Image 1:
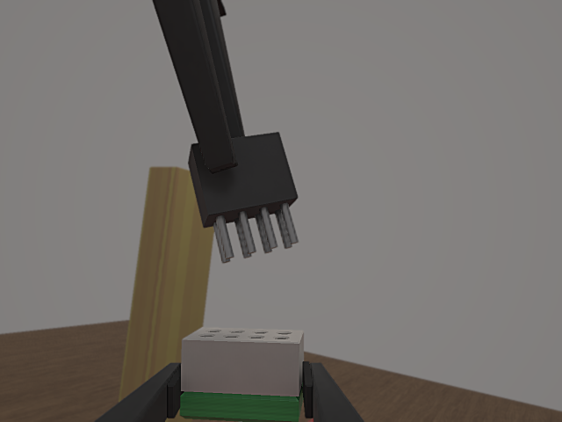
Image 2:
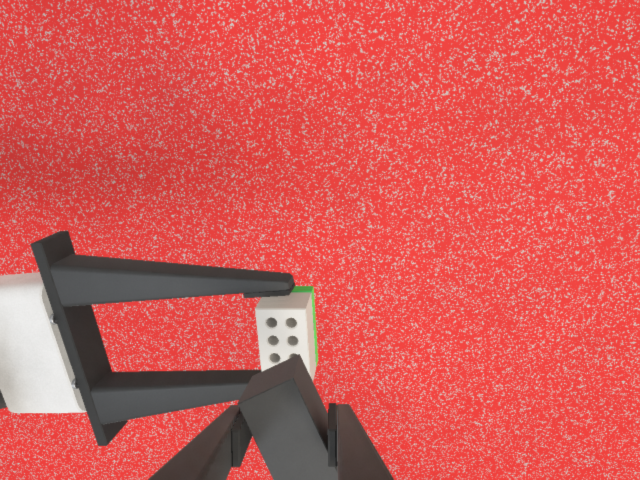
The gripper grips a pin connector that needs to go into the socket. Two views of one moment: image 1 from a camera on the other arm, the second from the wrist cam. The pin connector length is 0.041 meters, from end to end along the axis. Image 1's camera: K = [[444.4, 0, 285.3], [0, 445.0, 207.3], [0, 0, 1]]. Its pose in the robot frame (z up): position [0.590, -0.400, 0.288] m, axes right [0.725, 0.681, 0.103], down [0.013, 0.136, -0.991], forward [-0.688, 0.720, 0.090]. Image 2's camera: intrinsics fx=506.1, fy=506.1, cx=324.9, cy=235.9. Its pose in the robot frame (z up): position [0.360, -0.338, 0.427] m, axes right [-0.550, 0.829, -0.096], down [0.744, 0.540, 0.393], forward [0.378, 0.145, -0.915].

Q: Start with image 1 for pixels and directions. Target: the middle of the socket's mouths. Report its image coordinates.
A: (246, 334)
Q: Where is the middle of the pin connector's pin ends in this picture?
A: (260, 252)
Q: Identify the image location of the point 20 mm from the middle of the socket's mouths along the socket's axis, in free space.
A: (247, 272)
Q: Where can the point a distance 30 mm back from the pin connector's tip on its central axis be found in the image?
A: (240, 175)
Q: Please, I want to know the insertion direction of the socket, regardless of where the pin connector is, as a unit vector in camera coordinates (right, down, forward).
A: [-0.01, 1.00, -0.09]
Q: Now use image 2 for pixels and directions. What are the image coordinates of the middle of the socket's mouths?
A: (283, 349)
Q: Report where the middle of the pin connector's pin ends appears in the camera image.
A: (300, 395)
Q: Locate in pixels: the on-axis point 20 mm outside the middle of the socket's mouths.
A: (273, 378)
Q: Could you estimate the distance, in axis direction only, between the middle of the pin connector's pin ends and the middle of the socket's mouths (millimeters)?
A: 26 mm
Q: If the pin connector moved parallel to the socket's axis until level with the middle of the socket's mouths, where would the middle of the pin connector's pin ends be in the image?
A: (311, 355)
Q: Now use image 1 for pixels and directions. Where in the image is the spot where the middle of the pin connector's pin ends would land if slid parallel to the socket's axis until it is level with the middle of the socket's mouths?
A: (259, 328)
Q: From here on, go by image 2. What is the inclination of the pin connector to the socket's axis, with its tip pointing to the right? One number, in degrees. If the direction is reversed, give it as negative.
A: 0
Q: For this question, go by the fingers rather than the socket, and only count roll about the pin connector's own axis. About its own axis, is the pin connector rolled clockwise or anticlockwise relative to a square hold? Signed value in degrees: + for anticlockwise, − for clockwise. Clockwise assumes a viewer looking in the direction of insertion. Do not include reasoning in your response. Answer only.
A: 25
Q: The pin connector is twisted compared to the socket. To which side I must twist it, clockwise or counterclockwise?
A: Clockwise
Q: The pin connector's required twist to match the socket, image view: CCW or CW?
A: CW
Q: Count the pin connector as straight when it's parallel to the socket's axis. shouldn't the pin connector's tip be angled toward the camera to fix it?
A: yes
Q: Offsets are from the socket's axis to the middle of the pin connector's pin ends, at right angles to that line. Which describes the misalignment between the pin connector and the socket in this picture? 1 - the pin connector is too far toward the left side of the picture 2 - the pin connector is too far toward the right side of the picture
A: 2
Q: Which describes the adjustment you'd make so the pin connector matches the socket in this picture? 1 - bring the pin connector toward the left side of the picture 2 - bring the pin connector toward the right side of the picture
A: 1
